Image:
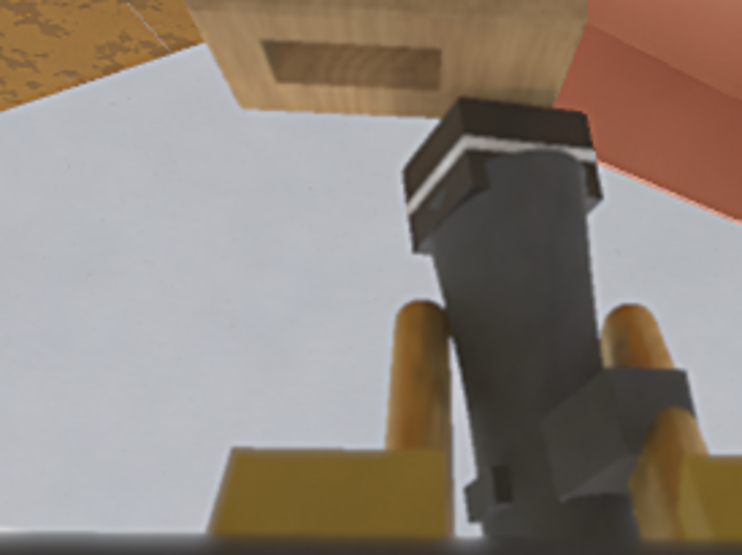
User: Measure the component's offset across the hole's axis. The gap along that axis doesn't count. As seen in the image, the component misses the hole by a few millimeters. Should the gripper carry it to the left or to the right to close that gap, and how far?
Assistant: To the left, 14.8 mm

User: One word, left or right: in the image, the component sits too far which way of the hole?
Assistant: right

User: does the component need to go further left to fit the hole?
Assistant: yes

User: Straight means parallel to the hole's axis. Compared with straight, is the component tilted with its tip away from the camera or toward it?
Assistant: It's tilted with its tip away from the camera.

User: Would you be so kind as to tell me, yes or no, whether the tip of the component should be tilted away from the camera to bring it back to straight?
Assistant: No

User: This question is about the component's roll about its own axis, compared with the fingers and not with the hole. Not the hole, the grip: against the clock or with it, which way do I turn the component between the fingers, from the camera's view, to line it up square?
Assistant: against

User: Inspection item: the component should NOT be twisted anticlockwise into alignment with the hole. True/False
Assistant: False

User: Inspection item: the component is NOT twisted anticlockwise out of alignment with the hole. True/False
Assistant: True

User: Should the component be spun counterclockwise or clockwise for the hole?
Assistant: Counterclockwise

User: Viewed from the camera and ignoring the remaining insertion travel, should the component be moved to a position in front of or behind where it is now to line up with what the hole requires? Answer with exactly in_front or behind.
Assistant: in_front

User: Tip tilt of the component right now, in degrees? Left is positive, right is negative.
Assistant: +10°

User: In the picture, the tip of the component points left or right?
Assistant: left
